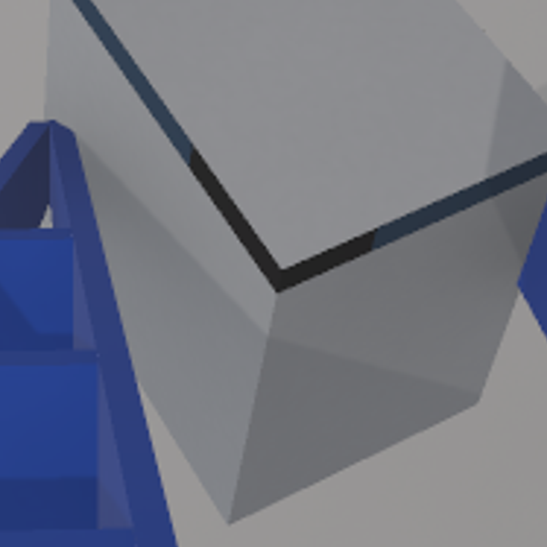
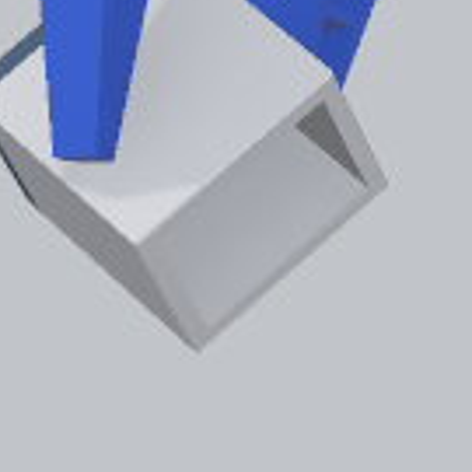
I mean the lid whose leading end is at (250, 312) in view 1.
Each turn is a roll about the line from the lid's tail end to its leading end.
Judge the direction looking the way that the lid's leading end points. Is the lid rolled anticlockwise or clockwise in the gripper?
Anticlockwise
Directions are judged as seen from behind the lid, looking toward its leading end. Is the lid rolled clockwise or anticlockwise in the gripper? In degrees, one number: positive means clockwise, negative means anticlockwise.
-25
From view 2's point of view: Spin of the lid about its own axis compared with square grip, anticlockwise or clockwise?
Clockwise
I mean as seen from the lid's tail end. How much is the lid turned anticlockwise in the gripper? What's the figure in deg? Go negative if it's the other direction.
+25
